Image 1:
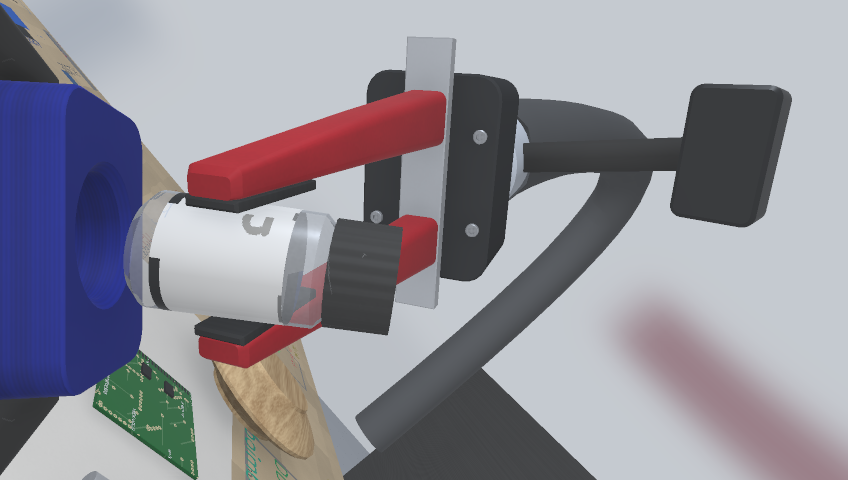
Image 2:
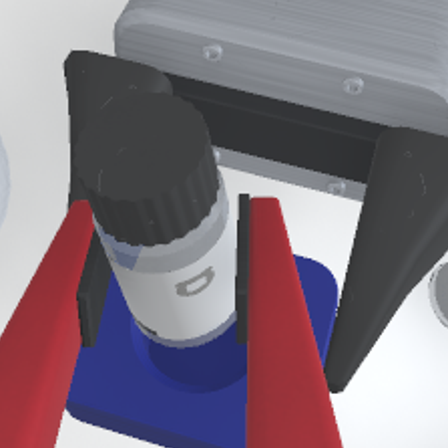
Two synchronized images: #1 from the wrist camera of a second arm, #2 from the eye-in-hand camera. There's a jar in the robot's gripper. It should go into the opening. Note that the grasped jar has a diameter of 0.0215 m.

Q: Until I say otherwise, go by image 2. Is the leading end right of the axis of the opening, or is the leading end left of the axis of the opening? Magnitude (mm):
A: 1.2 mm left
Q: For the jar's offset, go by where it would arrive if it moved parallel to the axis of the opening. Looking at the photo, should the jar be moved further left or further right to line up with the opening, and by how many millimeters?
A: Further right, 1.2 mm
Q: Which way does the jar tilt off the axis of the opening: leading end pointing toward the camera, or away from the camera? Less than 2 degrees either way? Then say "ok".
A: Toward
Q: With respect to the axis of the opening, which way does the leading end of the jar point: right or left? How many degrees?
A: 3 degrees right
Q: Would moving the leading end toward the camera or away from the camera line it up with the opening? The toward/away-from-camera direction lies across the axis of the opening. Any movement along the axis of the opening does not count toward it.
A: Toward
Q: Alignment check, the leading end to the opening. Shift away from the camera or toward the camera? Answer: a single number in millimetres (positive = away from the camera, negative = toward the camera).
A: -2.1
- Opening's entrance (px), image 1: [107, 235]
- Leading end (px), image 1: [148, 246]
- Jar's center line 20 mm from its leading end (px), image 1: [259, 262]
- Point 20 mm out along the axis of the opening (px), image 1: [224, 235]
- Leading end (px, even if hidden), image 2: [190, 296]
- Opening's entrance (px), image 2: [201, 318]
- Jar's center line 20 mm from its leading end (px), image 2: [170, 236]
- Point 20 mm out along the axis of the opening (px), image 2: [194, 280]
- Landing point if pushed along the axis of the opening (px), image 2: [193, 309]
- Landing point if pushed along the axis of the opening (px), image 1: [105, 247]
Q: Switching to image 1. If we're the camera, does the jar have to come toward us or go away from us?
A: away from us
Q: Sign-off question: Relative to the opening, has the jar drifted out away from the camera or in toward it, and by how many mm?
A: In toward the camera, 1.2 mm
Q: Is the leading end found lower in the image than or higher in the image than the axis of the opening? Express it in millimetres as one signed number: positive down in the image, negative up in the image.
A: +2.1
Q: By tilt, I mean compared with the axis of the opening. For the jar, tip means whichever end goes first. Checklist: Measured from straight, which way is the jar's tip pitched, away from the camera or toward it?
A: The tip is pitched 8° away from the camera.
